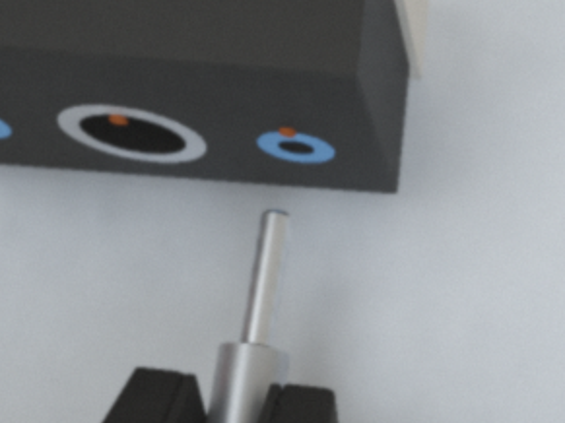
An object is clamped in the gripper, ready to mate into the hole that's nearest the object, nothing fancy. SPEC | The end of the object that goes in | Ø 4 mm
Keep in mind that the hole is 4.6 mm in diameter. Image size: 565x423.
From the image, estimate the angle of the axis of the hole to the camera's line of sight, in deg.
69°
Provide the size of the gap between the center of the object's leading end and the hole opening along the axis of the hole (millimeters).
8 mm
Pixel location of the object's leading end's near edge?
[278, 209]
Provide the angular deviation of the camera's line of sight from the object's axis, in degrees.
73°
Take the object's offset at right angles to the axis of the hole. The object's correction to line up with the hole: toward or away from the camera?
Toward
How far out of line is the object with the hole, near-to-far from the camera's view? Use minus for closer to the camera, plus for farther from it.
+3 mm
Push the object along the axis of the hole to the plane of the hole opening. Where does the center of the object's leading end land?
[284, 154]
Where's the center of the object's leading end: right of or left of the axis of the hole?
Left
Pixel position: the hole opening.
[296, 147]
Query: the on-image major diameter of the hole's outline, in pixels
38 px
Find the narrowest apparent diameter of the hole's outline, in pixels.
13 px
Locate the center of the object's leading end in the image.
[277, 213]
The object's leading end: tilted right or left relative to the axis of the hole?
Right
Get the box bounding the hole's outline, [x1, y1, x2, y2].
[277, 140, 314, 154]
